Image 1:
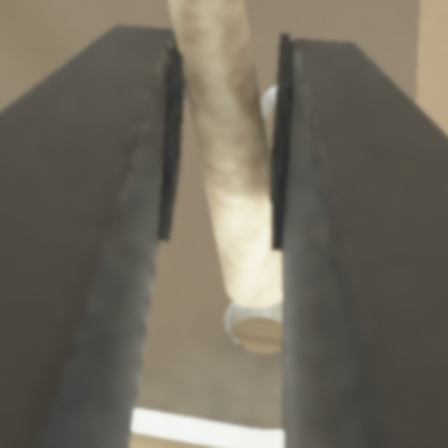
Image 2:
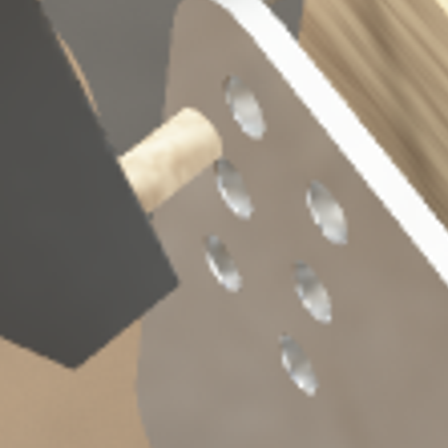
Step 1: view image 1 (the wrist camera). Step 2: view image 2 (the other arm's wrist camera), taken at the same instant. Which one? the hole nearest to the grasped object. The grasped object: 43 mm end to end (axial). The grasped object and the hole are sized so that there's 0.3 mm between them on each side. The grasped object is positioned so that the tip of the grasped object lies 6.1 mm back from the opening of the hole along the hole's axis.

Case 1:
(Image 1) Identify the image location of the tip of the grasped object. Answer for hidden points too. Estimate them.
(258, 282)

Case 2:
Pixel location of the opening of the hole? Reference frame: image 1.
(263, 321)

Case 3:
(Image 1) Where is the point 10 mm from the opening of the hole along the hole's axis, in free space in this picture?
(270, 255)

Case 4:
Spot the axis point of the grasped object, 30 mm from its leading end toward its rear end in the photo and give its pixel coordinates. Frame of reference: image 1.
(214, 44)

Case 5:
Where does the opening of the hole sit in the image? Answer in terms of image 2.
(244, 106)

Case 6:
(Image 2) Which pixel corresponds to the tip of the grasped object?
(201, 133)

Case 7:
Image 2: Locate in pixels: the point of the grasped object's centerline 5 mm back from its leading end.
(169, 158)

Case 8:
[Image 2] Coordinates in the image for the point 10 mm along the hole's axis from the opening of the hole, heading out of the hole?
(167, 143)

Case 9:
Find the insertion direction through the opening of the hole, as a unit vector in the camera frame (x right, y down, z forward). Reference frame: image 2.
[0.84, -0.42, 0.35]

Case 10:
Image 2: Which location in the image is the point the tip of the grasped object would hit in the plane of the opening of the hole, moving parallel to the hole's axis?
(248, 110)

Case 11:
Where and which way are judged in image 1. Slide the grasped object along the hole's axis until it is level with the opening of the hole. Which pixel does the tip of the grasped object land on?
(254, 322)

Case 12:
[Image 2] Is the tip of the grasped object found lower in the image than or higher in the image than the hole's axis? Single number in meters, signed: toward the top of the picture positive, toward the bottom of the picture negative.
-0.001

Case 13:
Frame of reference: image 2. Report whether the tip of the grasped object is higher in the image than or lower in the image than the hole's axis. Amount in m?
Lower, 0.001 m

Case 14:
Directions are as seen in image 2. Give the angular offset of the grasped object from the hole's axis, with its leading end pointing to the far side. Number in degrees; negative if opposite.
+4

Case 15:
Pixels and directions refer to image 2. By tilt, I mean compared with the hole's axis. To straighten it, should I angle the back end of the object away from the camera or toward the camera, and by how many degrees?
Away from the camera, 4 degrees

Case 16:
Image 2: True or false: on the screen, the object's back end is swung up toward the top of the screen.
False

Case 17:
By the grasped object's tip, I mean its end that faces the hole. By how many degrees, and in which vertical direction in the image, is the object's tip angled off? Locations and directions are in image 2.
11° up
